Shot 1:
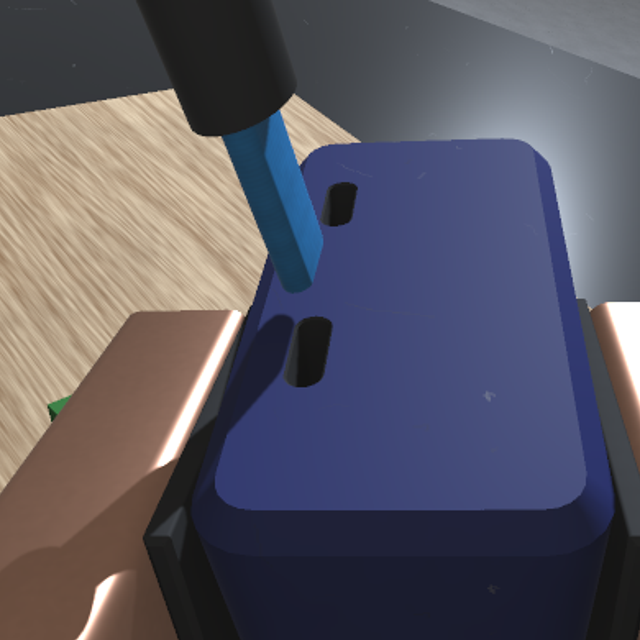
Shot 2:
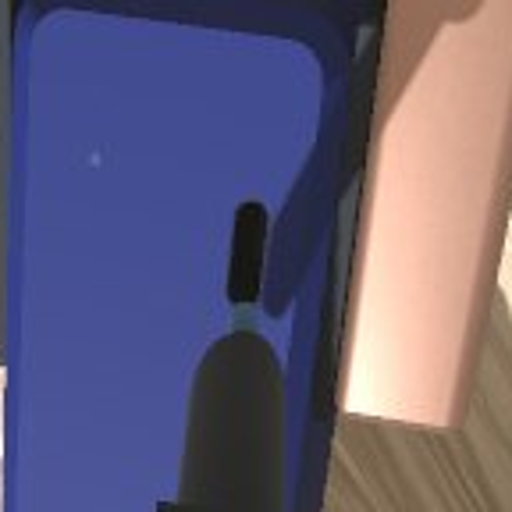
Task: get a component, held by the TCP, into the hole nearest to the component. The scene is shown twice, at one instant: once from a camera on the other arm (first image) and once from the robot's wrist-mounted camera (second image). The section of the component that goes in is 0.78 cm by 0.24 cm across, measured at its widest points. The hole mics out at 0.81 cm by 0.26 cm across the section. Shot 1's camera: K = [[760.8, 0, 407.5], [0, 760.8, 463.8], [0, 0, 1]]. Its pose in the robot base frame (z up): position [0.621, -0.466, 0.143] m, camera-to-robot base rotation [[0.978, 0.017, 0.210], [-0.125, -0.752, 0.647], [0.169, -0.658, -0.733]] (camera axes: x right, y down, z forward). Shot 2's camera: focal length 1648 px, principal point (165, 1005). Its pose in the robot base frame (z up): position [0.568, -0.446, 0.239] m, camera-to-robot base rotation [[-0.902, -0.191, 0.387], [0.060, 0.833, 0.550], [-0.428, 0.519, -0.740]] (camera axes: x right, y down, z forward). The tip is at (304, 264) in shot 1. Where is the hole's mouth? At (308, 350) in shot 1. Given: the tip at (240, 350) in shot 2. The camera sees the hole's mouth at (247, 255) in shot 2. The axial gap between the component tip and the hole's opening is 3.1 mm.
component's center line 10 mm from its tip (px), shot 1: (257, 138)
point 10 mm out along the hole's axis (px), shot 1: (286, 226)
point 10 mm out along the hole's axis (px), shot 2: (223, 286)
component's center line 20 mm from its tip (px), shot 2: (235, 433)
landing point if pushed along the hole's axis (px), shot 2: (247, 340)
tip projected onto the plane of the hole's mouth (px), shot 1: (310, 299)

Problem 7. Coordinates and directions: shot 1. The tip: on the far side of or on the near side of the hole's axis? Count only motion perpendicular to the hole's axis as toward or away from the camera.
far side

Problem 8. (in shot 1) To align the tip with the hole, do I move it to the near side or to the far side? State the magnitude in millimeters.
6.6 mm to the near side

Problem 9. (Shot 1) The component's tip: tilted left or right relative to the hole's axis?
right

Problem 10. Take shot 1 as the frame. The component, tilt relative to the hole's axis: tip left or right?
right

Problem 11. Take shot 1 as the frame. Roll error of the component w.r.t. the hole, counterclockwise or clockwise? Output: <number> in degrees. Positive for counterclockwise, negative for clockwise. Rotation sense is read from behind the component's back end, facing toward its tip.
-2
